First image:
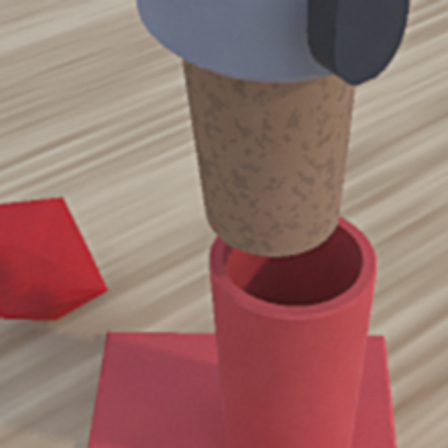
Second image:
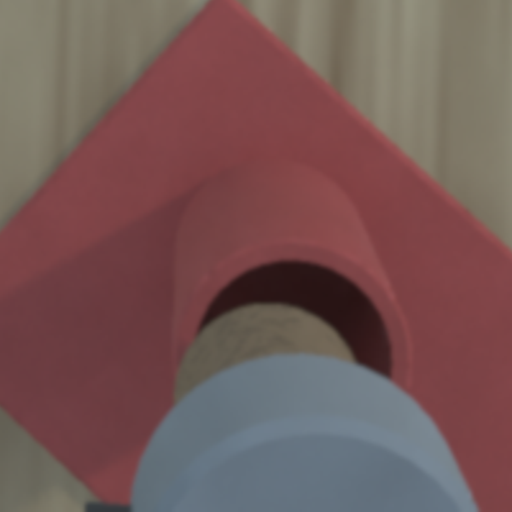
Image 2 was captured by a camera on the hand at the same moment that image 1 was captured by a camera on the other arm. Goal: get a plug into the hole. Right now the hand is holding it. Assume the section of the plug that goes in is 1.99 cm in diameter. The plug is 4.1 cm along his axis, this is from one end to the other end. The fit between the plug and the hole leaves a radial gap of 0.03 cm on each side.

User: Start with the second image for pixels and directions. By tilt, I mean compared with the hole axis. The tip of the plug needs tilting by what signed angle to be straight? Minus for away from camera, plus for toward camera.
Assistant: -3°
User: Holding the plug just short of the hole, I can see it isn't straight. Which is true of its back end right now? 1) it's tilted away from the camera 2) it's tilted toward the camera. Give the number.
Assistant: 1
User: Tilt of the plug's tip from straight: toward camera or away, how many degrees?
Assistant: Toward, 3°
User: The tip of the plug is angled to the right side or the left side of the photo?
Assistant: It is angled to the left side.
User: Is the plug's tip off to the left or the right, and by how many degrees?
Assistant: The left, 2°
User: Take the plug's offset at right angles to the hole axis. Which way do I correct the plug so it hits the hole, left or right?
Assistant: right
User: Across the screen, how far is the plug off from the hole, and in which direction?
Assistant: 3.1 mm to the left
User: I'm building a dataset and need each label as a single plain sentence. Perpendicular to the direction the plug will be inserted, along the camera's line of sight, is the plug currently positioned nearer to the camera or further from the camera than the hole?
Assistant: It is positioned further from the camera.
